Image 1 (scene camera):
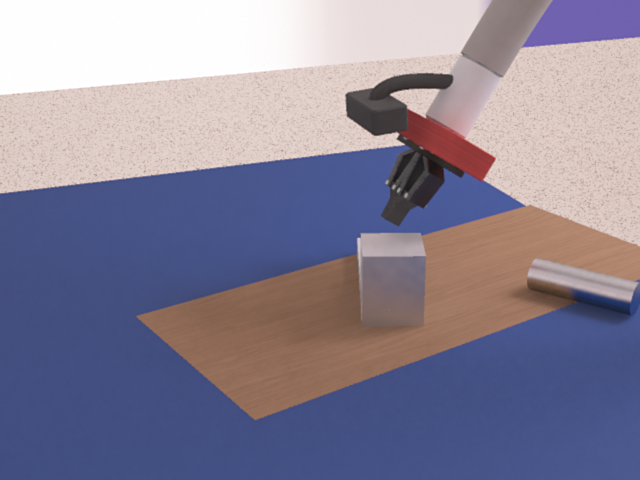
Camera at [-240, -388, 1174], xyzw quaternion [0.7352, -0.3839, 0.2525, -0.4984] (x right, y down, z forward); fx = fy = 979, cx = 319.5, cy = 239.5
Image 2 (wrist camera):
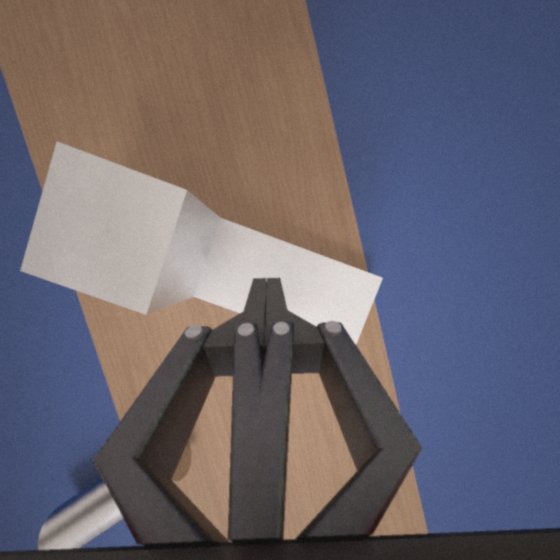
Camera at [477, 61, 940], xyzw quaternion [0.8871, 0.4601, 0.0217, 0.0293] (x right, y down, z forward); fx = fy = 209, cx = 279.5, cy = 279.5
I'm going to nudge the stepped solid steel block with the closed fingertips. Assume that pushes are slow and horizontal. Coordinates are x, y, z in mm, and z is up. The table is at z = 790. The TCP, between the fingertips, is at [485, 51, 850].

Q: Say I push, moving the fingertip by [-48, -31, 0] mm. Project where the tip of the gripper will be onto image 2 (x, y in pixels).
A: [142, 241]

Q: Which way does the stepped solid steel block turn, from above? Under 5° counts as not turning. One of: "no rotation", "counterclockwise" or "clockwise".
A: no rotation

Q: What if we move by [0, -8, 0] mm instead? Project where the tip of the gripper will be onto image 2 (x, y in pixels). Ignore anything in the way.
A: [253, 302]

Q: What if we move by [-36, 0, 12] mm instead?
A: [209, 217]

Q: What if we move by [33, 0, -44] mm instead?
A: [300, 325]

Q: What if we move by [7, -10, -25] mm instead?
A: [261, 307]

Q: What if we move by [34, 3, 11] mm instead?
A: [321, 362]

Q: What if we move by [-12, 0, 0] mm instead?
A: [251, 270]

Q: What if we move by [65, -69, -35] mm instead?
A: [241, 431]
